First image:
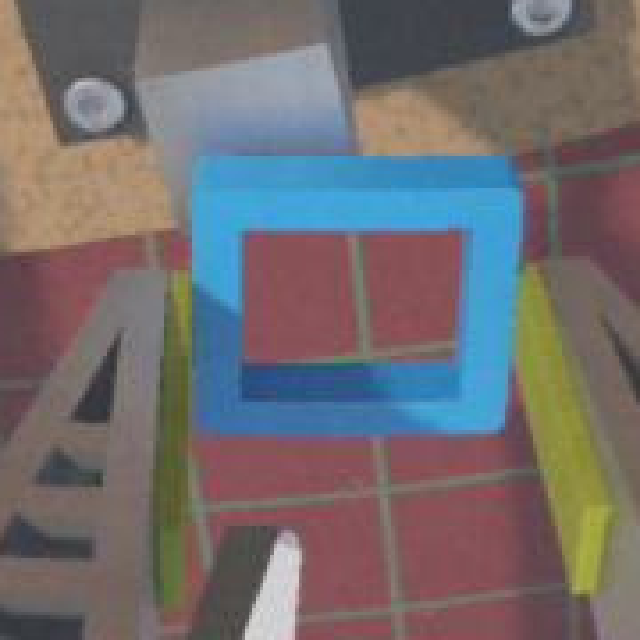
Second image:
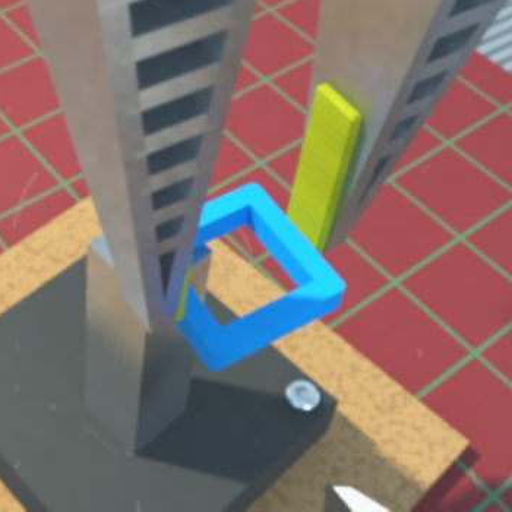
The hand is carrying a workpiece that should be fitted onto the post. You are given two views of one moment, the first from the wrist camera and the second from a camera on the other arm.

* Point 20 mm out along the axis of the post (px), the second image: (157, 163)
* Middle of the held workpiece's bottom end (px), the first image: (351, 280)
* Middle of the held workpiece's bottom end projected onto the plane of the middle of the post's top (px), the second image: (232, 284)
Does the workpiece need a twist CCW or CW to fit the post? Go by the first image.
It needs a 13° twist CCW.
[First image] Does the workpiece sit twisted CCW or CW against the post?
It sits twisted 13° CW.
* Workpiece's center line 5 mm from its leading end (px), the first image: (353, 316)
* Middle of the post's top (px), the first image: (252, 143)
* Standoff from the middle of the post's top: 0.7 mm
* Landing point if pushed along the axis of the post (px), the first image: (351, 275)
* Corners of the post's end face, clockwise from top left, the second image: (87, 243), (150, 199), (212, 250), (148, 299)
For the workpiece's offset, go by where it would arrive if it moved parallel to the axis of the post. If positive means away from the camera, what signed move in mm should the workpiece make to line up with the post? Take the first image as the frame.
-13.0 mm
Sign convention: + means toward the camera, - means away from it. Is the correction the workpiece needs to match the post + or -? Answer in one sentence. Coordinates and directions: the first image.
The correction is +.
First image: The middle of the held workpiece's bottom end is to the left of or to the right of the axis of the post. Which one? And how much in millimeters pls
6.6 mm right
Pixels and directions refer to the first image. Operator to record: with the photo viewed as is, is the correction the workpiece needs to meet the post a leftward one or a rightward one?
Leftward
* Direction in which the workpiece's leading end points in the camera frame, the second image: [0.02, 0.67, 0.75]
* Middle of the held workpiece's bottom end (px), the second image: (233, 282)
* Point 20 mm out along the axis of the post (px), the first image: (256, 292)
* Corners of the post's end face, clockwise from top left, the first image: (133, 81), (326, 42), (367, 200), (180, 237)
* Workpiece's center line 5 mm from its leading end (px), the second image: (236, 263)
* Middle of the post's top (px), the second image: (149, 247)
